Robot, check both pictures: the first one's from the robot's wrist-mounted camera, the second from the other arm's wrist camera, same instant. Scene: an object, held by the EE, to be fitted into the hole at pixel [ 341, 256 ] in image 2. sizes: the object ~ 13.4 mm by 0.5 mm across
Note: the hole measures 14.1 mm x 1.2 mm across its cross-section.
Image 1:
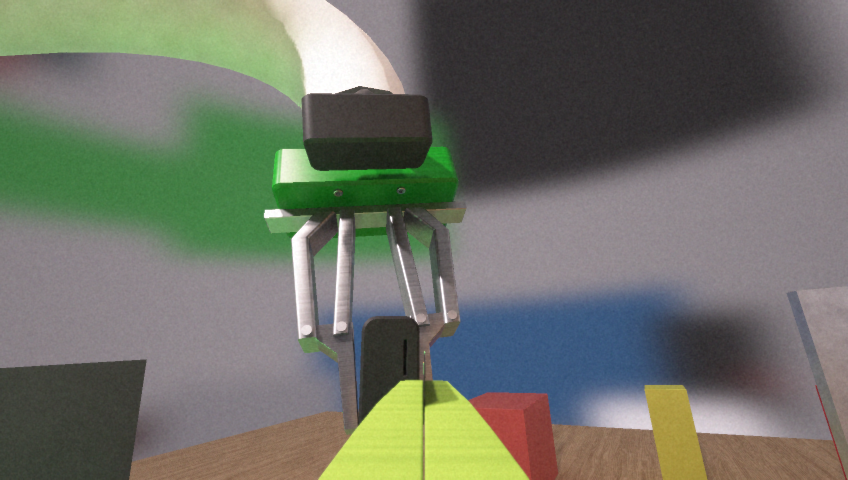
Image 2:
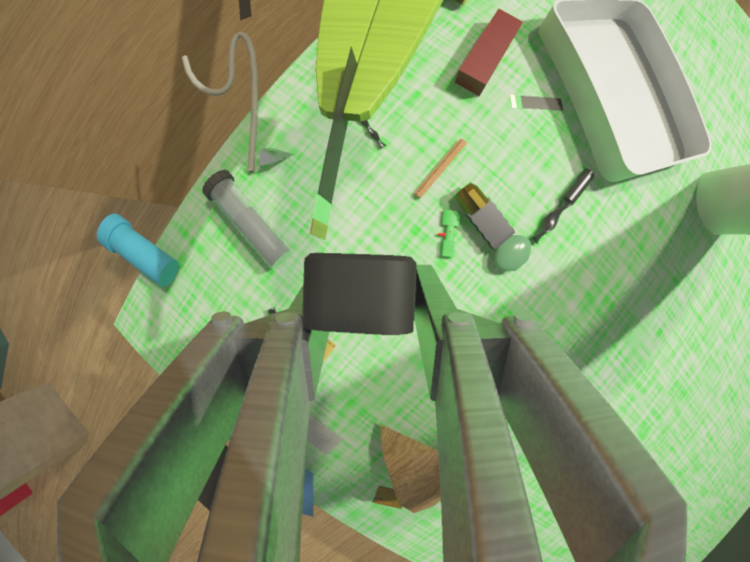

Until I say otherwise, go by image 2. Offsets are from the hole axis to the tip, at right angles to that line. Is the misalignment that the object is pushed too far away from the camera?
Yes
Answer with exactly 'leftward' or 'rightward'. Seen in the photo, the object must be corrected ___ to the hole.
rightward
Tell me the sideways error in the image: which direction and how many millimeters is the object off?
Left, 6.2 mm
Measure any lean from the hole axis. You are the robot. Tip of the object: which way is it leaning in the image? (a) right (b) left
b
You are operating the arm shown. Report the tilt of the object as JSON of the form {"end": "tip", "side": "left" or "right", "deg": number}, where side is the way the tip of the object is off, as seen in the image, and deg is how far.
{"end": "tip", "side": "left", "deg": 7}
